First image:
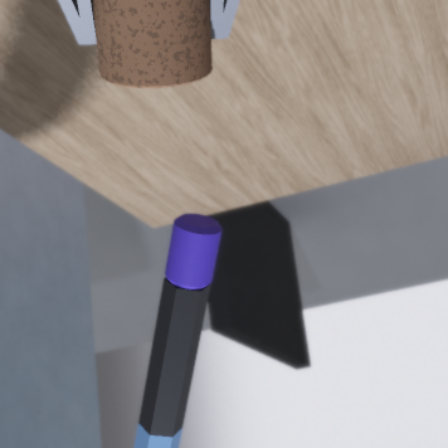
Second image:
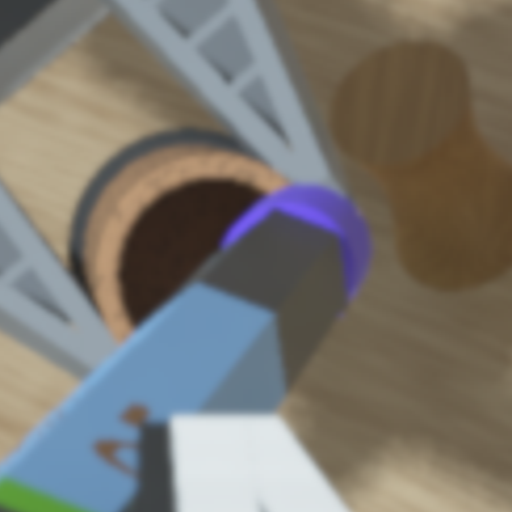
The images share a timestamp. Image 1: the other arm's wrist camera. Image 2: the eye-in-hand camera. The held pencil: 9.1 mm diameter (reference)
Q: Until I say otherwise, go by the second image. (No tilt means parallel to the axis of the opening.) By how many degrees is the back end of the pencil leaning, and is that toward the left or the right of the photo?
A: 13°, toward the left.

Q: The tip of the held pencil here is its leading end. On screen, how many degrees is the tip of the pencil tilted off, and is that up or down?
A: 5°, up

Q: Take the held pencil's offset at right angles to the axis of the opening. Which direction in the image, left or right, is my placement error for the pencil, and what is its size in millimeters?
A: Right, 4.3 mm

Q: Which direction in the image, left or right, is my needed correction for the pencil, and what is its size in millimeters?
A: Left, 4.3 mm

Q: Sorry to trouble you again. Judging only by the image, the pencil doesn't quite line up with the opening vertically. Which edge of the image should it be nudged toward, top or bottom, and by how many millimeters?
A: Bottom, 3.9 mm

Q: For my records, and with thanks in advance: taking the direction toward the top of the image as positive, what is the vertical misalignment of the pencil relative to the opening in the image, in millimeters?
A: +3.9 mm

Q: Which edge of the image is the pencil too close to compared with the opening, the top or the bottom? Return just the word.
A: top
